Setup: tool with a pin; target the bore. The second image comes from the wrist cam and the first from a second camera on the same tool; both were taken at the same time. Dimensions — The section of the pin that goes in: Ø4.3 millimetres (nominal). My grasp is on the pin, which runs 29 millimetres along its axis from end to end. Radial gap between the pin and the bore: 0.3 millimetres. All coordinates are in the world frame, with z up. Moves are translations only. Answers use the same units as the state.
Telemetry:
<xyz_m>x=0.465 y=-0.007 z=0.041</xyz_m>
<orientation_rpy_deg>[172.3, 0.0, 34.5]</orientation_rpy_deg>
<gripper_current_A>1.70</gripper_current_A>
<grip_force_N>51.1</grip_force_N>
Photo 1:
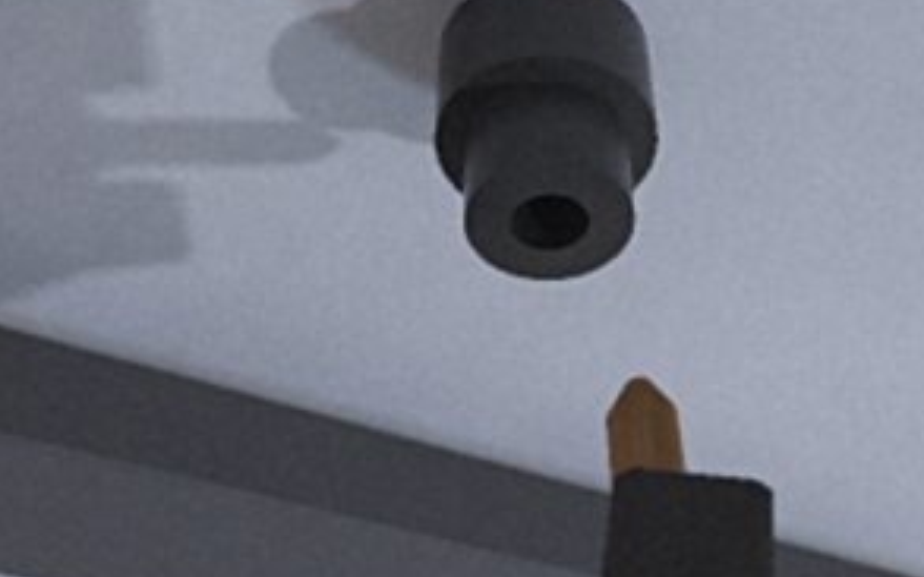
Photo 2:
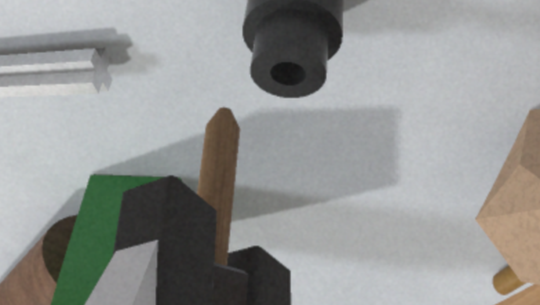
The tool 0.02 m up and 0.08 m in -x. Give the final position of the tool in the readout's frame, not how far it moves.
x=0.385 y=-0.007 z=0.061
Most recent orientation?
[172.3, 0.0, 34.5]
